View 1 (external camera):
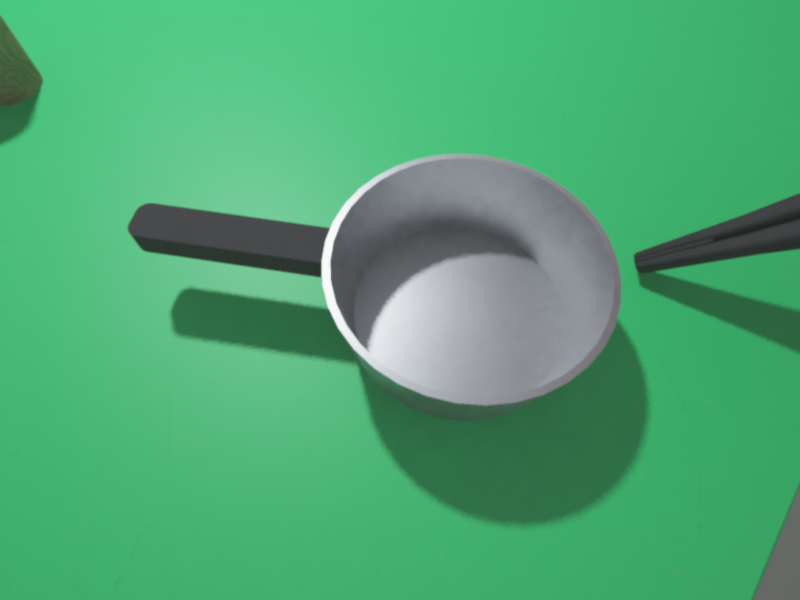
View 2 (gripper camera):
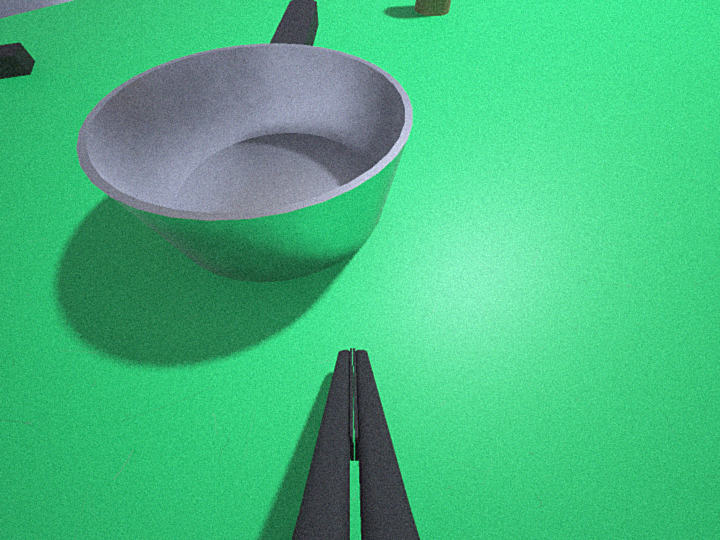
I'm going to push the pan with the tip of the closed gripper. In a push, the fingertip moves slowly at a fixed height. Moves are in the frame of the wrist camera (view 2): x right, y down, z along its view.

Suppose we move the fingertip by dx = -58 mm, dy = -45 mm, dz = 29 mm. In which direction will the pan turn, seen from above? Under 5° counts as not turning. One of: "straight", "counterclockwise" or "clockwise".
clockwise
